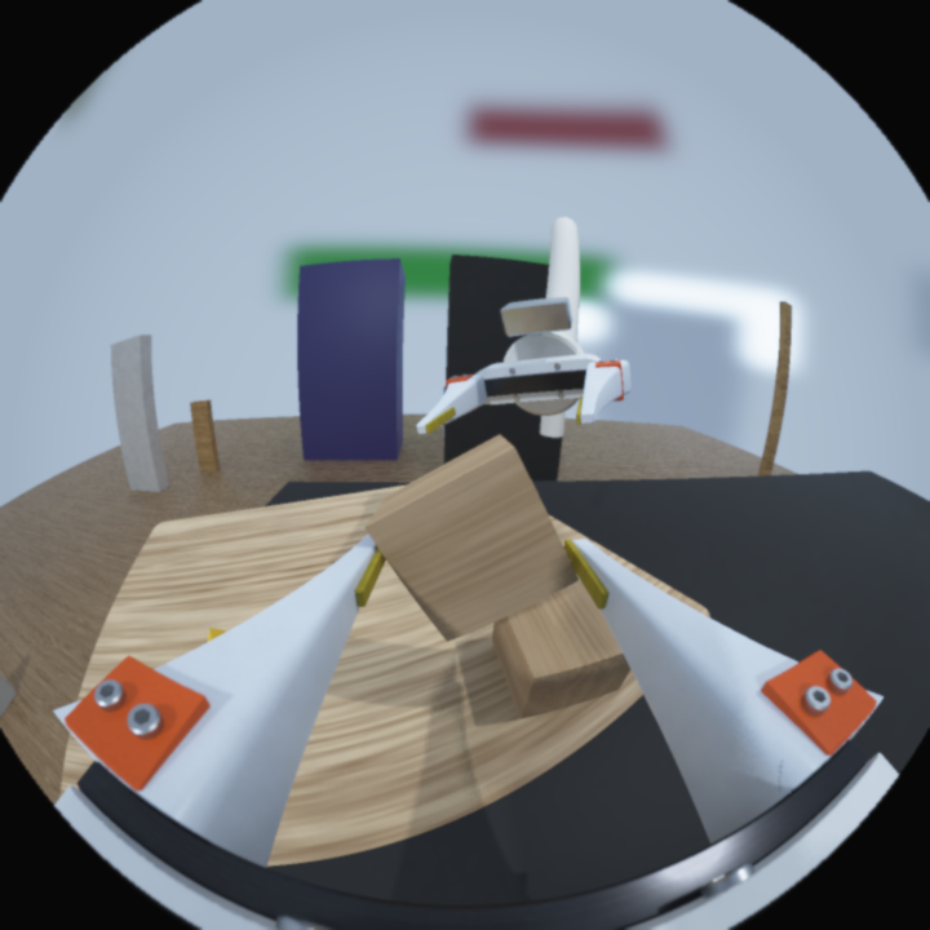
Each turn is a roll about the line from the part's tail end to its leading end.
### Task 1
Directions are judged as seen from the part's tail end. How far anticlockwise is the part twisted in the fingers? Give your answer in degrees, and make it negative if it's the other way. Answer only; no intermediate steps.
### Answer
+31
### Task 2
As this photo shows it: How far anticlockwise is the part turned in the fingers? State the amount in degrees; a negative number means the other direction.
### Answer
+31
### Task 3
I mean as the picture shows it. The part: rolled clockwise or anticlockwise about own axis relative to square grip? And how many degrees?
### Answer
31 degrees anticlockwise
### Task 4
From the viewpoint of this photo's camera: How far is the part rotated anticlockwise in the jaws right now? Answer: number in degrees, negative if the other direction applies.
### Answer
+31
